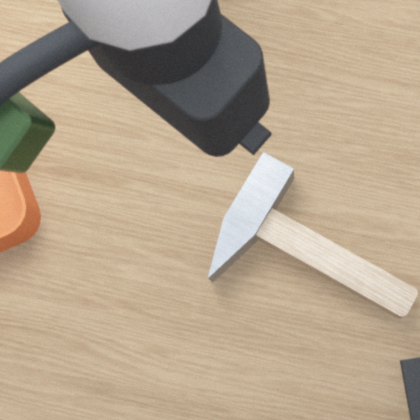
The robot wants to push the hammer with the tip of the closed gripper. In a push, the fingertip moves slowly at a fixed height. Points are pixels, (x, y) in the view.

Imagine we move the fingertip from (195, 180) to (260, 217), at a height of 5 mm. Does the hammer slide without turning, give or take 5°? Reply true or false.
true
